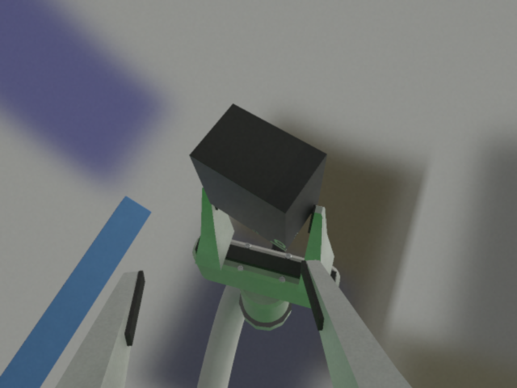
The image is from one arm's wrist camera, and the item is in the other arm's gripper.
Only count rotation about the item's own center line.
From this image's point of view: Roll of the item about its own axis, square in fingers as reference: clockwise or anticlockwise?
clockwise
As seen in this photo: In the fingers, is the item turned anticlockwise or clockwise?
clockwise
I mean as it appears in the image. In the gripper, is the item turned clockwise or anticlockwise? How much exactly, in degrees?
clockwise, 19 degrees
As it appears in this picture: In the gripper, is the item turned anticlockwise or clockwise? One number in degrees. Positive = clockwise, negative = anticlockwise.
19
